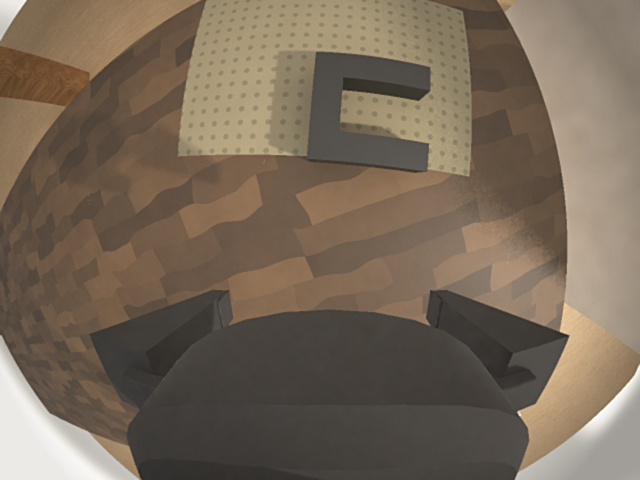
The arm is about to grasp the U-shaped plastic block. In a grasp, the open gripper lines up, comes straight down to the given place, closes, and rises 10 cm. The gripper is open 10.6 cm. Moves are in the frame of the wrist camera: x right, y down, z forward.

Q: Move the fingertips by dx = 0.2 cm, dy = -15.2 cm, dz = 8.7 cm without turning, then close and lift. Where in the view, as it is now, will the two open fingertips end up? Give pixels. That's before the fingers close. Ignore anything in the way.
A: (270, 115) and (383, 114)

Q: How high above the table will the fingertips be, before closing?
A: 2.0 cm

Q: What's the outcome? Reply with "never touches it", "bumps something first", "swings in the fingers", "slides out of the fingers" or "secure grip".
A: secure grip

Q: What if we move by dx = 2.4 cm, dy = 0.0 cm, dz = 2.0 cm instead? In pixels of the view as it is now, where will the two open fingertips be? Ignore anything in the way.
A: (280, 298) and (449, 294)

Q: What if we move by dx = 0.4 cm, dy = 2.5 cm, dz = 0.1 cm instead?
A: (241, 345) and (429, 344)
